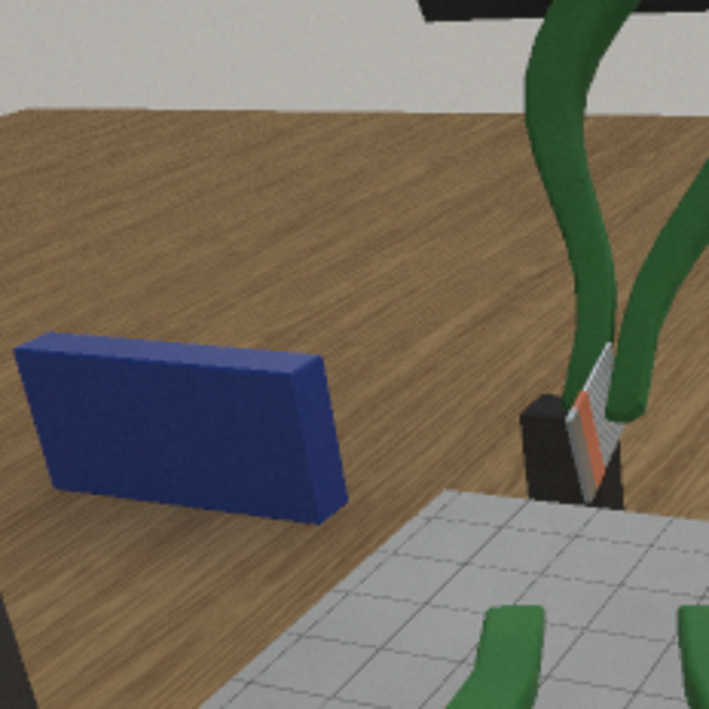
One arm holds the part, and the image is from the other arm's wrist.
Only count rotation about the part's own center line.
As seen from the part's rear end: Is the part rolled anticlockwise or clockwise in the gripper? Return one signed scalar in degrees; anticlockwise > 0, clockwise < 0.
-6
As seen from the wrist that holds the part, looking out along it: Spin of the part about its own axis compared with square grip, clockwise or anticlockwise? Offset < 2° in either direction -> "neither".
clockwise
